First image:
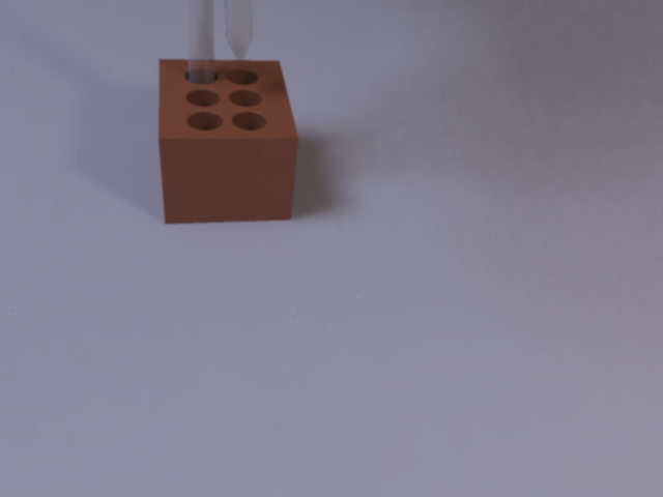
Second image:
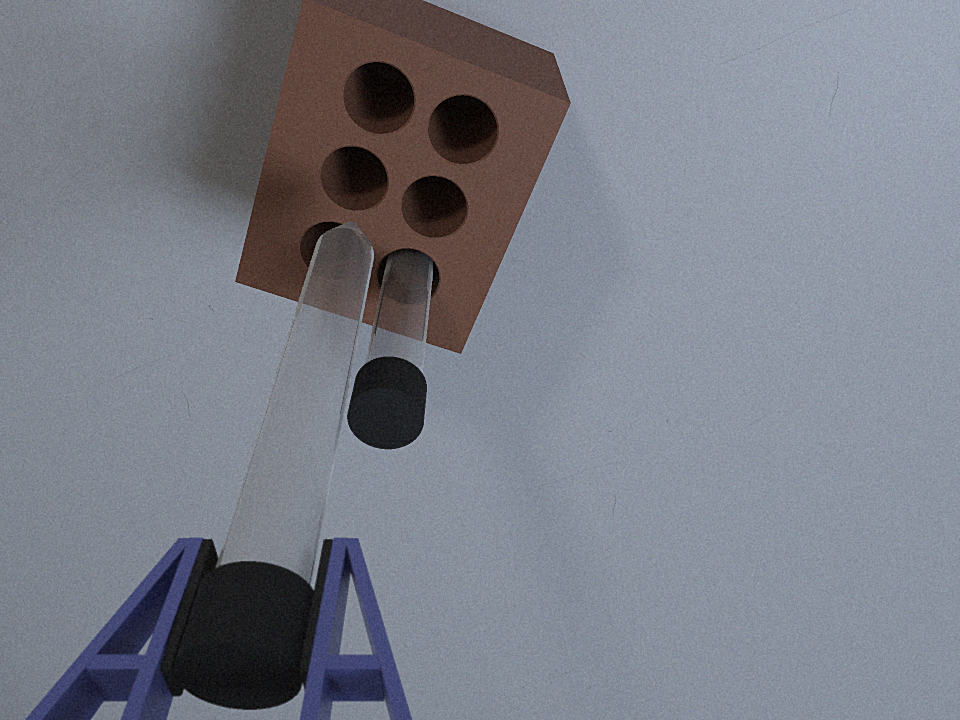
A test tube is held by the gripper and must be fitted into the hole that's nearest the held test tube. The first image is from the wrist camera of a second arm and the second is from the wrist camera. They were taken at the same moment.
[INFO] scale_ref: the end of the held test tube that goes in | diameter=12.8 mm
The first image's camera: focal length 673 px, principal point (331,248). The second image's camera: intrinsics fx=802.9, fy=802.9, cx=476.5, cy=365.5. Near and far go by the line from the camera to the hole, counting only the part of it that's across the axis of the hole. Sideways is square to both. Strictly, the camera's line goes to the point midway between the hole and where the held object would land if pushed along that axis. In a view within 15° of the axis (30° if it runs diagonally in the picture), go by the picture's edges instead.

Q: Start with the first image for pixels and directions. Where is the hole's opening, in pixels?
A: (245,97)
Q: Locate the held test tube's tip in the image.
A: (239,59)
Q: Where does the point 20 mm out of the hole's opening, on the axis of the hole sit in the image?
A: (246,60)
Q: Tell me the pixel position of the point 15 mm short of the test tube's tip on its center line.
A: (239,29)
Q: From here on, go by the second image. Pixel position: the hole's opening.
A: (353,179)
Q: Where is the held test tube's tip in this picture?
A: (351,227)
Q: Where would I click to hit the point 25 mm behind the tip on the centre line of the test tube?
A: (336,287)
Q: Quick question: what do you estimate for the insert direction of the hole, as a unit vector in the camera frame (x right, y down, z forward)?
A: [0.00, -0.55, 0.83]
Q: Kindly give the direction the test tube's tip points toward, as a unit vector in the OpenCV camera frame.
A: [0.00, -0.62, 0.78]
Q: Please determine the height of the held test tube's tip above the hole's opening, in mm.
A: 18.5 mm
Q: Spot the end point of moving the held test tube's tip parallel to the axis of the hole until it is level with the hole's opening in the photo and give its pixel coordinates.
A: (360,197)
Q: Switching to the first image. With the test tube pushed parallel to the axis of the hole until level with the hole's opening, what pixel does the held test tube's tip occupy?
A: (239,93)
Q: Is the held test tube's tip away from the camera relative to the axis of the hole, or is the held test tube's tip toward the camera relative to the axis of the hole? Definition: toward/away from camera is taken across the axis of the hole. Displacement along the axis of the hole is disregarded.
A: away
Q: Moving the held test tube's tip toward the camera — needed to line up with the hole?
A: yes
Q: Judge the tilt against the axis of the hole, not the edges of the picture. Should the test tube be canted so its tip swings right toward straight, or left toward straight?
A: Left
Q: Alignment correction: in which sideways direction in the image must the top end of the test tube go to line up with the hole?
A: Right
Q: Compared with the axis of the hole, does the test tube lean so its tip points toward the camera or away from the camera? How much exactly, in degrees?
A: toward, 5°
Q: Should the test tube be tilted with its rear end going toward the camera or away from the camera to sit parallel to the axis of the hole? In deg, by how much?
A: toward, 5°
